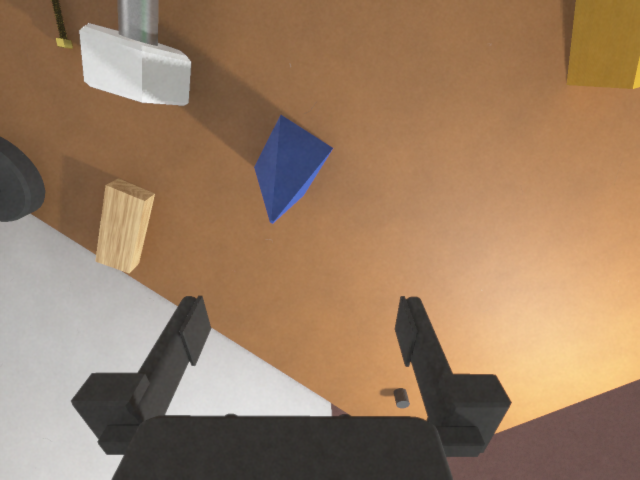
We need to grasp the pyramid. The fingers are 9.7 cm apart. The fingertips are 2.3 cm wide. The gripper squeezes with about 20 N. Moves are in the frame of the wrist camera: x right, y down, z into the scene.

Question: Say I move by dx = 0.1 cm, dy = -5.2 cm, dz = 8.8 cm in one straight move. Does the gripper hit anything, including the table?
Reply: No

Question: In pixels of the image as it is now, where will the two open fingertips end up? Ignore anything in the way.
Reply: [250, 222] and [368, 222]

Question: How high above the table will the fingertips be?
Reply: 7.4 cm
